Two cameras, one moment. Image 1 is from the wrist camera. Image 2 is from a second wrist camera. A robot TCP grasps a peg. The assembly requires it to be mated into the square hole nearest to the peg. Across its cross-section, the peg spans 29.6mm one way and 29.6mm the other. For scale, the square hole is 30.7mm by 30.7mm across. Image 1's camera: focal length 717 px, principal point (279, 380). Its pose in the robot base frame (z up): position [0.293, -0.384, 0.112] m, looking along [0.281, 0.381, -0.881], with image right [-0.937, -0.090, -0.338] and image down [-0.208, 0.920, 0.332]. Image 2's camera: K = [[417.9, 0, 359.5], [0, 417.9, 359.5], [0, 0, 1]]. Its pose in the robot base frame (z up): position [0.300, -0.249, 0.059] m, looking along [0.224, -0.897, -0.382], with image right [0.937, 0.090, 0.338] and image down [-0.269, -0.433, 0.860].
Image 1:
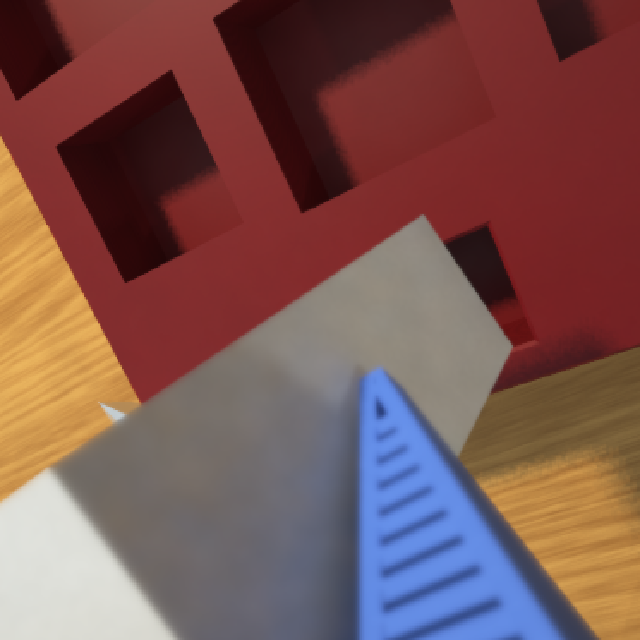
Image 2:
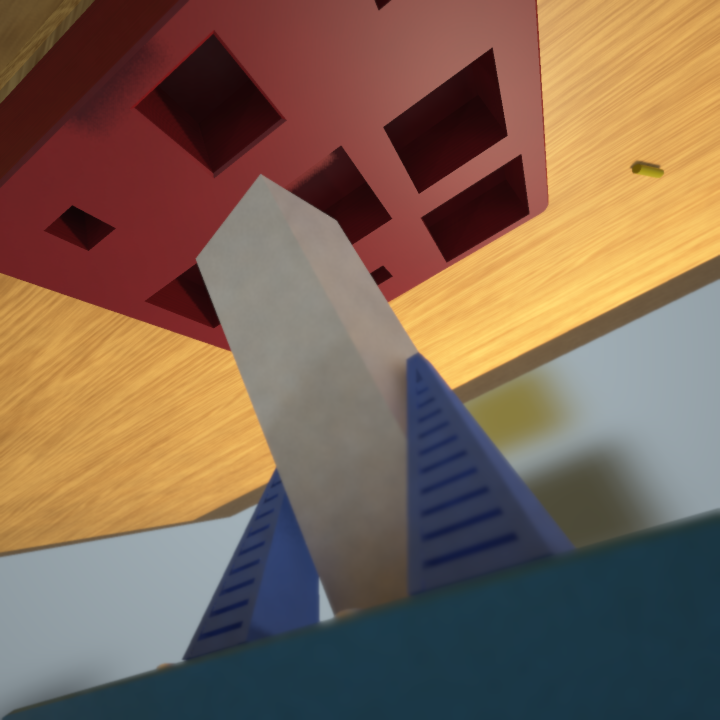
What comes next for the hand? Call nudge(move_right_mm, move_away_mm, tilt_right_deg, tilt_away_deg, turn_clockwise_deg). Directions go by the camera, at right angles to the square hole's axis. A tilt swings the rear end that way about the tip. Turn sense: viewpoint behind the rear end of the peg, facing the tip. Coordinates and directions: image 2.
nudge(-4.1, -8.2, -6, 3, 11)
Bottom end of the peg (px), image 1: (404, 320)
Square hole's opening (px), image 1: (451, 307)
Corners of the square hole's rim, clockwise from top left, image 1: (372, 275), (487, 226), (534, 341), (419, 380)
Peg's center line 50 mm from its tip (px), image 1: (299, 430)
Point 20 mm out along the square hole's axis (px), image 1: (440, 328)
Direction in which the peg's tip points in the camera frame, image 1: [0.43, -0.37, 0.82]
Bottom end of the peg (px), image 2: (269, 238)
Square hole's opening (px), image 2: (213, 115)
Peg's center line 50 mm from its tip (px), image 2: (342, 382)
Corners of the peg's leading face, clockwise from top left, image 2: (260, 173), (336, 220), (276, 286), (195, 258)
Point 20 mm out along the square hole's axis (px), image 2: (228, 159)
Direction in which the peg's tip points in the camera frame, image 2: [-0.43, -0.80, 0.42]
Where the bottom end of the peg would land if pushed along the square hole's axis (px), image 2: (234, 135)
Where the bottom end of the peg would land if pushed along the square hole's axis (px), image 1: (437, 274)
